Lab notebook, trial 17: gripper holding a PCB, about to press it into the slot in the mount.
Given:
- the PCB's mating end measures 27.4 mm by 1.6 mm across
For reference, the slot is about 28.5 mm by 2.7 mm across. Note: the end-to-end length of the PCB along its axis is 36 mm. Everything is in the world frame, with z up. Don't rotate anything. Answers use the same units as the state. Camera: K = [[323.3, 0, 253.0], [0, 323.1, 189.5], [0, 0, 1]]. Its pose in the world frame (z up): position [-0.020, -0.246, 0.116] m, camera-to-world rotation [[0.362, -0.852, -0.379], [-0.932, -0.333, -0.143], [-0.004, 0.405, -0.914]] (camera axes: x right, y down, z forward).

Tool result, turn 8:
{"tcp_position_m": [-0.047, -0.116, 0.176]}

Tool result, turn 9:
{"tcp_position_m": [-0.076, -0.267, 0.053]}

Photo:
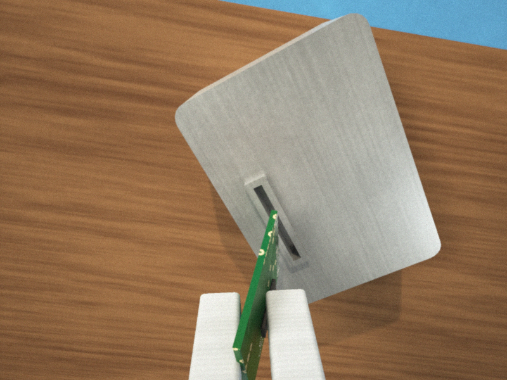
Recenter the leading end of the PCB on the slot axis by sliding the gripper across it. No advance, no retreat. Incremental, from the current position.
[0.003, 0.000, 0.000]

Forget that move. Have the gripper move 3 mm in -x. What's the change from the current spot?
[-0.003, 0.000, 0.000]
